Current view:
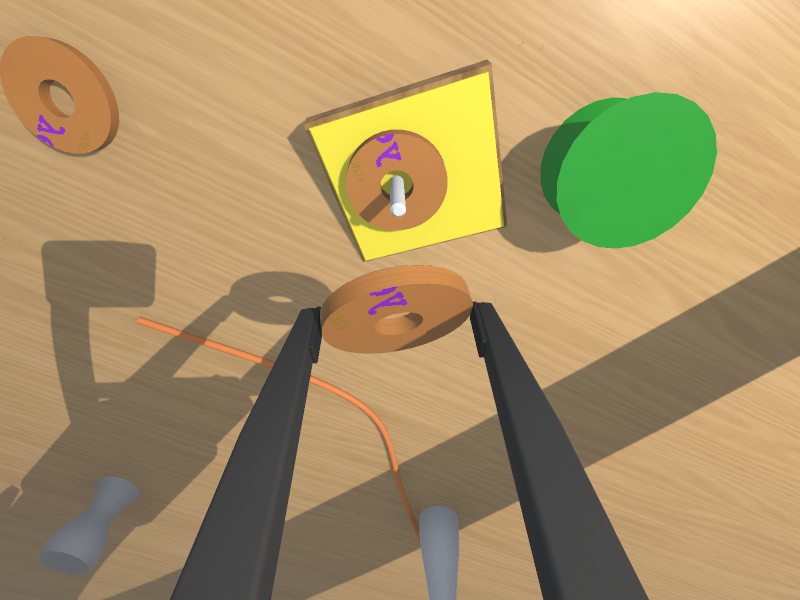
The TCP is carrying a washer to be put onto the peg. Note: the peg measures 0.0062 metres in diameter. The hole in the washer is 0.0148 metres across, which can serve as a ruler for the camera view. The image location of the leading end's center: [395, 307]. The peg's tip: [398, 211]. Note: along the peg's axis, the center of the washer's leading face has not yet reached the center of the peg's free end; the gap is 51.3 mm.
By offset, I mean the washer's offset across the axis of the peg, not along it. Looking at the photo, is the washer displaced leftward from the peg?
Yes
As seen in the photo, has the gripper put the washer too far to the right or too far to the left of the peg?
It has put it too far to the left.
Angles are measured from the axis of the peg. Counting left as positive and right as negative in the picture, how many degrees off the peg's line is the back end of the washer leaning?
-8.8°
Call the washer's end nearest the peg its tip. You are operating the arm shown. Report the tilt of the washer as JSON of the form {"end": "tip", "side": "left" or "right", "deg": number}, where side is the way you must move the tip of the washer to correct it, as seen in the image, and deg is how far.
{"end": "tip", "side": "right", "deg": 8.8}
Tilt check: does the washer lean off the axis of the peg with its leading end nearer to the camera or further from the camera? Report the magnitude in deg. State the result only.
Nearer, 19.6°
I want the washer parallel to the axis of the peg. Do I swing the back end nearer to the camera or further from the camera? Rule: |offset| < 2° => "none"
Nearer
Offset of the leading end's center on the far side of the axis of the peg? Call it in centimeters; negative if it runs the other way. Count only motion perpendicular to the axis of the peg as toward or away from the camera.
0.37
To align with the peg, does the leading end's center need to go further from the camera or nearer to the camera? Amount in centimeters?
Nearer, 0.37 cm
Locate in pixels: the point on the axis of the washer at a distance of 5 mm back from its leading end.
[398, 321]
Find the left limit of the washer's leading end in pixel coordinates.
[321, 320]
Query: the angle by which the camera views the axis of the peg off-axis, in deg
29.0°
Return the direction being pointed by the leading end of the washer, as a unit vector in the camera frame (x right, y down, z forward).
[-0.19, -0.87, 0.46]
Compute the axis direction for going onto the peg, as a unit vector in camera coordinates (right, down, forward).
[-0.03, -0.67, 0.74]
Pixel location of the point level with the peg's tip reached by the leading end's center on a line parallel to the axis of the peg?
[392, 219]
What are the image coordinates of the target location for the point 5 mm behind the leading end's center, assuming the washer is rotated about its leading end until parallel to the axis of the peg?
[395, 318]
